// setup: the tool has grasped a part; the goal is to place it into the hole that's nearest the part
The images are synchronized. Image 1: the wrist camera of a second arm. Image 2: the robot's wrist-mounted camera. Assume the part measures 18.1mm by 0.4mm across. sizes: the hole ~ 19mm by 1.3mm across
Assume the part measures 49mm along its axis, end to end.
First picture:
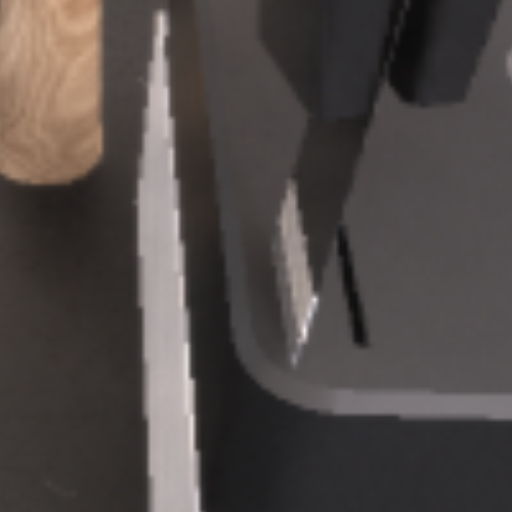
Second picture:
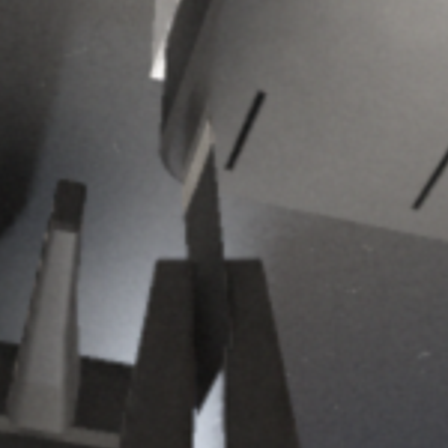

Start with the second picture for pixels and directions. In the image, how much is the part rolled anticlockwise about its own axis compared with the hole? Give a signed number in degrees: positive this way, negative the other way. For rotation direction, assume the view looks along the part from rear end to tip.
1
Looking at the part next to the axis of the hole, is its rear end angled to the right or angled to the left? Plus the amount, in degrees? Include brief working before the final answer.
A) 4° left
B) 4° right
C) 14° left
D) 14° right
Tip at [194, 140]
30 mm back along its center line: [205, 275]
If it were straight, that would be at [192, 273]
The difference has a component of 12.9 px to the right
At about 6.51 px/mm, that's 12.9 / 6.51 = 2.0 mm
Its rear end leans asin(2.0 / 30) = 4° that way, so its tip points to the left
Answer: B
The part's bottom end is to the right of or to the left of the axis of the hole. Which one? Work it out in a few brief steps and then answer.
Tip at [194, 140], hole at [244, 132]
Gap along the axis ≈ 0.2 mm
Pushed straight in, it lands at [194, 139]
Its miss has a component of 50.0 px to the left
Scale that way ≈ 5.7 px/mm
Offset = 50.0 / 5.7 = 8.8 mm
Answer: Left
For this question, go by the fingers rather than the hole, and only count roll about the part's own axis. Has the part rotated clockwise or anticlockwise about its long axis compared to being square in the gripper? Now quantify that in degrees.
16° clockwise
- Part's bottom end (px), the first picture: [283, 304]
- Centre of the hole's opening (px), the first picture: [350, 282]
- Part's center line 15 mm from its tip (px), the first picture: [315, 197]
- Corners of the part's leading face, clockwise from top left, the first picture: [272, 248], [275, 249], [294, 364], [290, 364]
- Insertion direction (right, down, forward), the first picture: [-0.03, 0.71, 0.70]
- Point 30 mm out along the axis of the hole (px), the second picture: [250, 265]
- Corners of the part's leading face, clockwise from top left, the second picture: [206, 104], [209, 104], [183, 173], [181, 173]
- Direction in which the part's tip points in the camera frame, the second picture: [-0.07, -0.68, 0.73]
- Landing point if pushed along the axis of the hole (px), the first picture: [282, 305]
